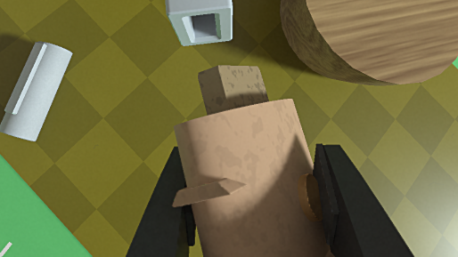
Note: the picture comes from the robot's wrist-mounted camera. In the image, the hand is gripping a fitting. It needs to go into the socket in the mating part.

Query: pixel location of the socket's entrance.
(203, 29)
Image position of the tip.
(230, 69)
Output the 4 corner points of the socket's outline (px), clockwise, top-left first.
(186, 17), (214, 14), (217, 39), (194, 41)
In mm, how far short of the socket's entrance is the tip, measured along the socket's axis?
9.0 mm
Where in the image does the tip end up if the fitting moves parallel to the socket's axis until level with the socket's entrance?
(225, 32)
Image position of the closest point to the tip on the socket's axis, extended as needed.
(207, 68)
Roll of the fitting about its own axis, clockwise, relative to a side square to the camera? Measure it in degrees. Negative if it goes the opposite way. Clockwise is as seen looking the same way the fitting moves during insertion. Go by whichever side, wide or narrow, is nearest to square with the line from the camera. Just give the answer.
-26
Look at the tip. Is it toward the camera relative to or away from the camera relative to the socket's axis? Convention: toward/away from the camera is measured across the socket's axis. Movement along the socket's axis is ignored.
Away
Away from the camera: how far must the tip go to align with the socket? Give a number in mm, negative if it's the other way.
-5.1
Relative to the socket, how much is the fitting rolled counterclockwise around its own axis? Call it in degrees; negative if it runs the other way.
+29
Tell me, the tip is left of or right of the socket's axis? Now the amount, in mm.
5.0 mm right
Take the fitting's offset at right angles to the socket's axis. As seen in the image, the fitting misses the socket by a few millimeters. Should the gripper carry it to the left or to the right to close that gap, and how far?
To the left, 5.0 mm
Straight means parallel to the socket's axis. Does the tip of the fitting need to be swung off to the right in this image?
Yes.
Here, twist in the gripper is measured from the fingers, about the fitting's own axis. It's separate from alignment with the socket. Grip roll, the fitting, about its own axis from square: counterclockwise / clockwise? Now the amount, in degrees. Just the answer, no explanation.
28° counterclockwise
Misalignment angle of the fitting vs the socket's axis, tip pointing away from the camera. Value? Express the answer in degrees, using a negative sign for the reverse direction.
-1
